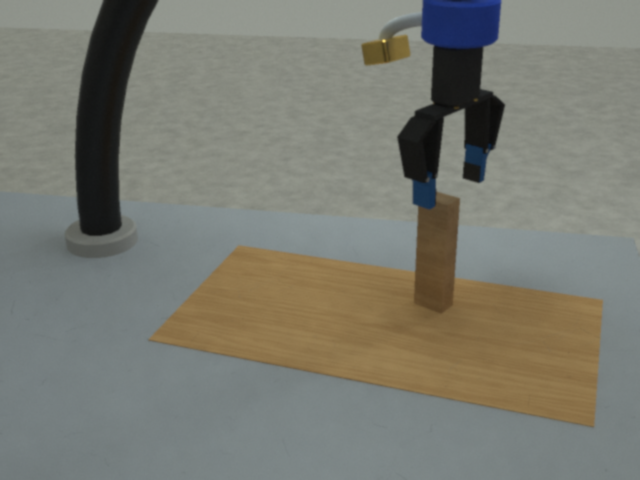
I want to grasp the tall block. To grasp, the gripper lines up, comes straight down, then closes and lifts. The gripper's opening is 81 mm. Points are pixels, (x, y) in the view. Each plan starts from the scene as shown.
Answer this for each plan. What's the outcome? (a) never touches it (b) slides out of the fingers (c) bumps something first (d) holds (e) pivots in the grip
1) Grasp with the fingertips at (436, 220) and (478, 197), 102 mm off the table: c
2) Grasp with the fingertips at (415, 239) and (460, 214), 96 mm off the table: d
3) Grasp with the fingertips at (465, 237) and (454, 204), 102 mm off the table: b
